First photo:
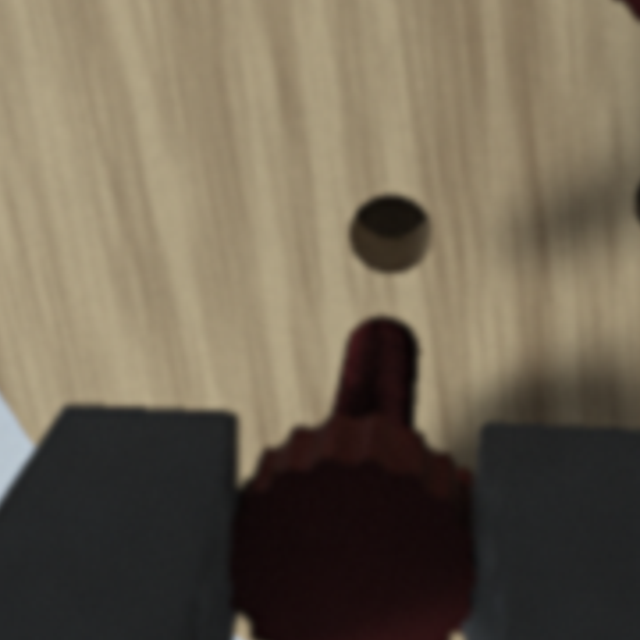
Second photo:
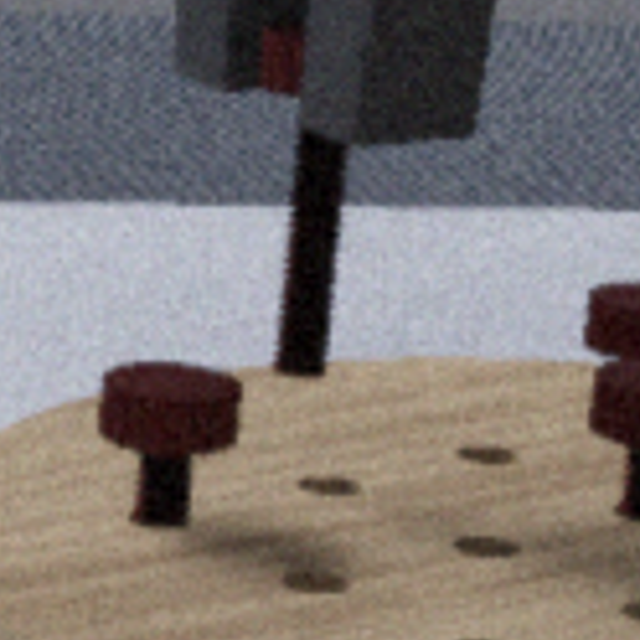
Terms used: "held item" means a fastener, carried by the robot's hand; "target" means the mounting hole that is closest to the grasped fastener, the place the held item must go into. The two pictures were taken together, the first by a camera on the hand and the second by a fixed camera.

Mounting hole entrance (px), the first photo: (390, 234)
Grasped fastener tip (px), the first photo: (382, 349)
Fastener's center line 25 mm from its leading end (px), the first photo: (355, 530)
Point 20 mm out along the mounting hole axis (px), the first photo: (387, 348)
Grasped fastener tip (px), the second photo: (299, 373)
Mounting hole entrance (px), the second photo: (329, 486)
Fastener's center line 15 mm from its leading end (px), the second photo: (317, 201)
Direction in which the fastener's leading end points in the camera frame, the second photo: [-0.07, 0.94, 0.35]
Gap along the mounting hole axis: 11 mm
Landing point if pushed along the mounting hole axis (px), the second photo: (288, 490)
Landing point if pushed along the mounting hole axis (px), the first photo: (385, 290)
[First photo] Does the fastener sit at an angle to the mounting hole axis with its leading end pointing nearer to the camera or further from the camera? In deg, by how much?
Further, 2.6°
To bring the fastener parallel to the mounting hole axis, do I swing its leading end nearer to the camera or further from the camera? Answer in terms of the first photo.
Nearer
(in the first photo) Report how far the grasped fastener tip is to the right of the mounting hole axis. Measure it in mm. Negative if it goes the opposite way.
0
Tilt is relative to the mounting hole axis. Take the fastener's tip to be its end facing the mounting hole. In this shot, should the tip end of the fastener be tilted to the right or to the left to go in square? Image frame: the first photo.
It should be tilted to the left.
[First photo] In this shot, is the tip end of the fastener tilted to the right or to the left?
It's tilted to the right.
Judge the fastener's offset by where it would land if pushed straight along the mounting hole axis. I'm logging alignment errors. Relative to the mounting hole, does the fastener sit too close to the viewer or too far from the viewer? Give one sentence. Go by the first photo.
It sits too far from the viewer.
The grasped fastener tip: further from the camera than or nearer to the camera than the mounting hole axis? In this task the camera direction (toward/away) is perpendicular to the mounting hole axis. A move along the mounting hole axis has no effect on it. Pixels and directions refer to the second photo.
Nearer
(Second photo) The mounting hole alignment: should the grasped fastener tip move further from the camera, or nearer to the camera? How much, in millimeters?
Further, 2 mm
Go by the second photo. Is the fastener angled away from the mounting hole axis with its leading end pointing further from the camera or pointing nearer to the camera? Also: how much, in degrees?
Nearer, 3.3°
